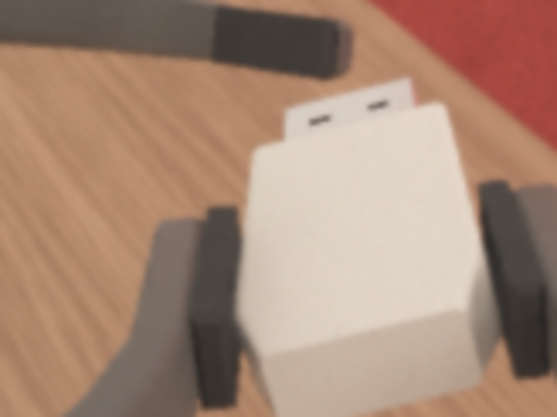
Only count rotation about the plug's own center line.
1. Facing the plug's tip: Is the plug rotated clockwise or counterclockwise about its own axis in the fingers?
Clockwise
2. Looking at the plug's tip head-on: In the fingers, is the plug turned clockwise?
Yes
